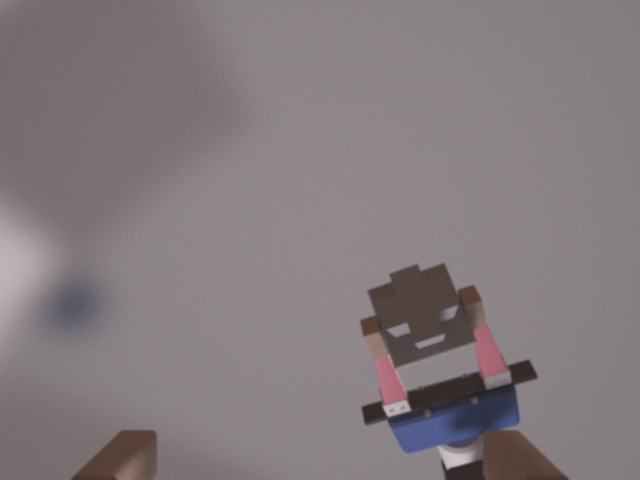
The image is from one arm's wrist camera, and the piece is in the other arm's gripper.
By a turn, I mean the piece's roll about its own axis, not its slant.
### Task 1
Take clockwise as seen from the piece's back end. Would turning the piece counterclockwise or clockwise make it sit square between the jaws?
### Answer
Counterclockwise
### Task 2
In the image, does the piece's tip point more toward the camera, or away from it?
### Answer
Toward
